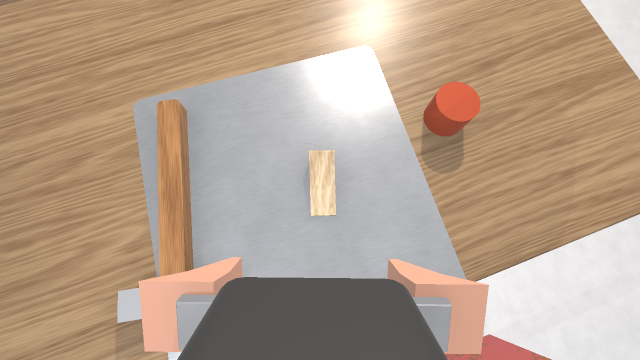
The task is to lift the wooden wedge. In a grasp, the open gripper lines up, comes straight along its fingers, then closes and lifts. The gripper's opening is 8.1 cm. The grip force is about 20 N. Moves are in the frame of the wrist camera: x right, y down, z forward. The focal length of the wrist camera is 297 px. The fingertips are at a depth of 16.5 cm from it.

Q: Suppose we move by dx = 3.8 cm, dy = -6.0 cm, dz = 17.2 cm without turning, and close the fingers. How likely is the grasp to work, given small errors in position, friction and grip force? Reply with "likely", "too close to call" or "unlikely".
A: unlikely
